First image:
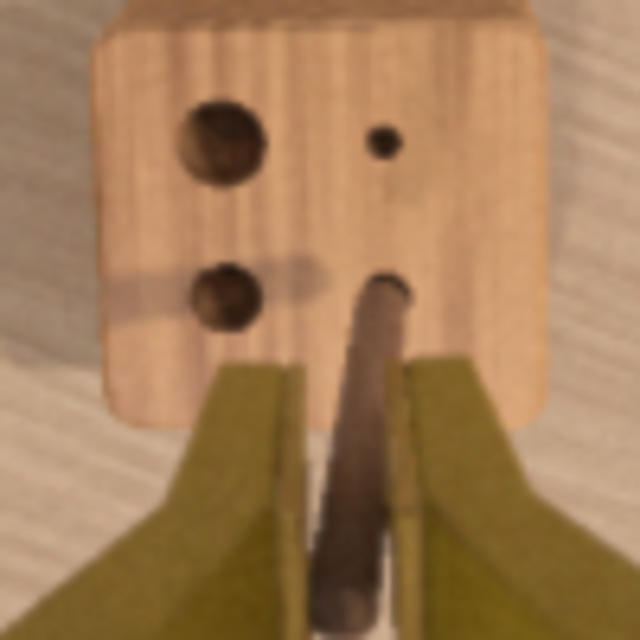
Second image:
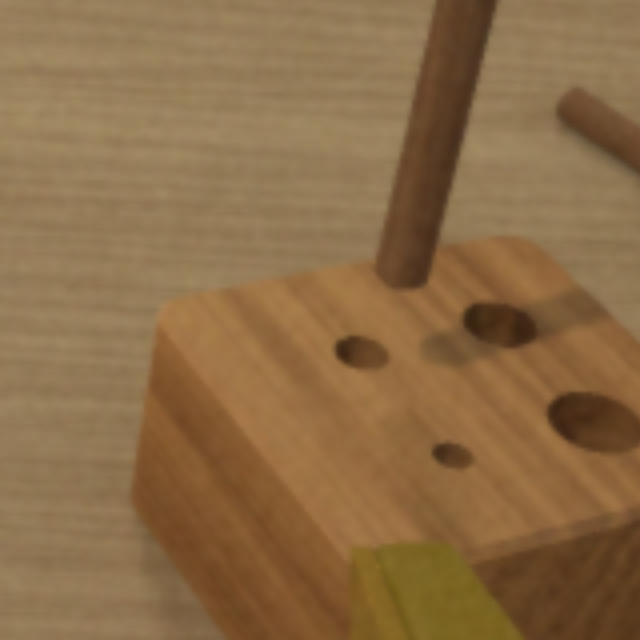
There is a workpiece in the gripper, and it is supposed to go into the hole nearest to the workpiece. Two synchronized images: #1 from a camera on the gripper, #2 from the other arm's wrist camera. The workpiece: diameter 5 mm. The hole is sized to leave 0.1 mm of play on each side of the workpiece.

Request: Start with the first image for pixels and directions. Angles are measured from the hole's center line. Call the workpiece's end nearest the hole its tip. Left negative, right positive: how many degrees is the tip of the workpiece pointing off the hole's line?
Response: 2°
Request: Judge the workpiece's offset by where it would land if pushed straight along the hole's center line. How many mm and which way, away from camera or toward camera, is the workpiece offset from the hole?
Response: 3 mm toward the camera.
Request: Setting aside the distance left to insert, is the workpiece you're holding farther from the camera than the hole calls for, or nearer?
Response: Nearer
